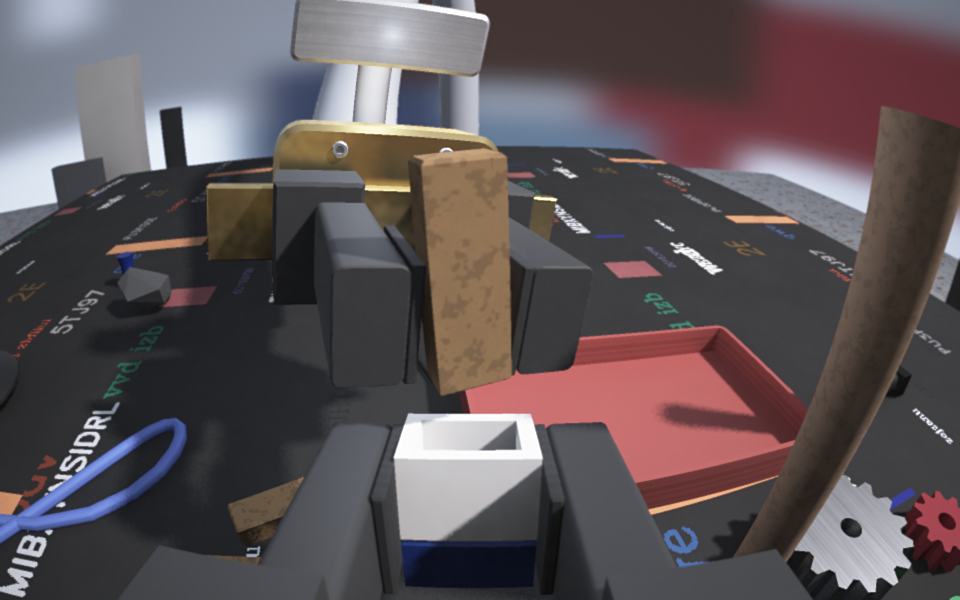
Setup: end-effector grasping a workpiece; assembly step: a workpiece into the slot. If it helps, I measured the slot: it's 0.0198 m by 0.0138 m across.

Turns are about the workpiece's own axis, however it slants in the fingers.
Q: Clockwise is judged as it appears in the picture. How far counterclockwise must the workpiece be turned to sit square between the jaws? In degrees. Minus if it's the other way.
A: -1.5
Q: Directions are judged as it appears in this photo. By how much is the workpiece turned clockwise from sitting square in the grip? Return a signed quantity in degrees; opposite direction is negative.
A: -1.5
